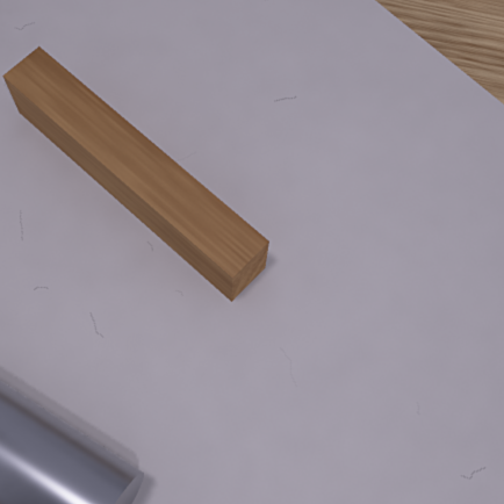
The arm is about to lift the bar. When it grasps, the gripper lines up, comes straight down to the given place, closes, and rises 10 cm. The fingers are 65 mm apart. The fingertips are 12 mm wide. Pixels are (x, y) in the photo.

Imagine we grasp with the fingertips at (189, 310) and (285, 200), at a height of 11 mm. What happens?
It's held firmly, and lifts cleanly.
